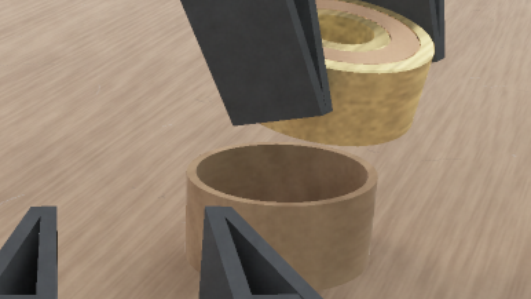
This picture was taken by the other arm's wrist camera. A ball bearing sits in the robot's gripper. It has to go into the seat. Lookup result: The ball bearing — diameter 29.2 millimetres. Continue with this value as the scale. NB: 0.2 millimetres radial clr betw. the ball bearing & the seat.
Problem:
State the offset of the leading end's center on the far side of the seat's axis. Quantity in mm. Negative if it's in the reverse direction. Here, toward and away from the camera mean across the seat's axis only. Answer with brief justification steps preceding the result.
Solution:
Leading end at (319, 101), seat at (281, 171)
Gap along the axis ≈ 15.7 mm
Pushed straight in, it lands at (312, 194)
Its miss has a component of 21.9 px closer to the camera
Scale that way ≈ 2.06 px/mm
Offset = 21.9 / 2.06 = 10.6 mm
So: -10.6
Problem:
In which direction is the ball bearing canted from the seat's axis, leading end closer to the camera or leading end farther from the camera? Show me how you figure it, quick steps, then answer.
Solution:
If it were straight, the ball bearing would be seen about 74° from end-on
It's seen about 66° from end-on
Its back end leans 74 - 66 = 8° closer to the camera, so its leading end points farther from the camera
So: Farther
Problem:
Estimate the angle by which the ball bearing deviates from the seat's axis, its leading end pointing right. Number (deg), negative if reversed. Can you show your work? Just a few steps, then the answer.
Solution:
Leading end at (319, 101)
10 mm back along its center line: (334, 40)
If it were straight, that would be at (324, 37)
The difference has a component of 10.4 px right
At about 6.7 px/mm, that's 10.4 / 6.7 = 1.6 mm
Its back end leans asin(1.6 / 10) = 9° that way, so its leading end points left
So: -9
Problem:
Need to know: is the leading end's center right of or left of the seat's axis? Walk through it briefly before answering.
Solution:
Leading end at (319, 101), seat at (281, 171)
Gap along the axis ≈ 15.7 mm
Pushed straight in, it lands at (312, 194)
Its miss has a component of 32.9 px right
Scale that way ≈ 6.0 px/mm
Offset = 32.9 / 6.0 = 5.5 mm
So: Right
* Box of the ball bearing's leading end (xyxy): [228, 61, 412, 146]
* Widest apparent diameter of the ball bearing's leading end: 187 px
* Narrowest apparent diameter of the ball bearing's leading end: 78 px
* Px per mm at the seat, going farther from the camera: 2.0
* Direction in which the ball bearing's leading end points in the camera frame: [-0.09, 0.78, 0.62]
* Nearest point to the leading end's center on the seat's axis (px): (286, 82)
